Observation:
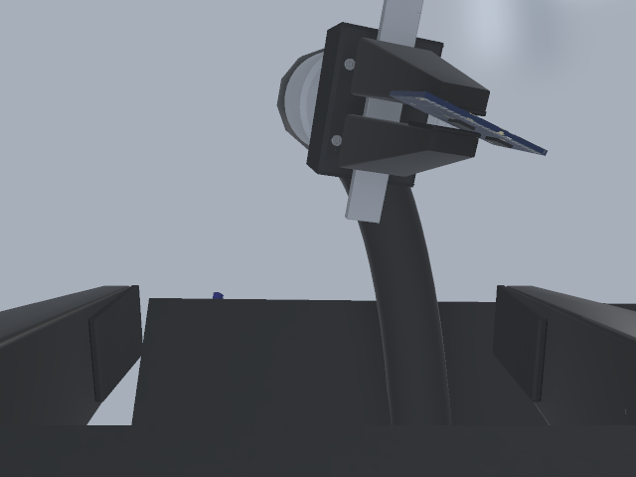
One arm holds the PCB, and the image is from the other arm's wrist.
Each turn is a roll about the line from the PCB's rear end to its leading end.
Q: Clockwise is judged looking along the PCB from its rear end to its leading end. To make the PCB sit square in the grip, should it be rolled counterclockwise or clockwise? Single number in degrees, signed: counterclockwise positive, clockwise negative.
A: -14
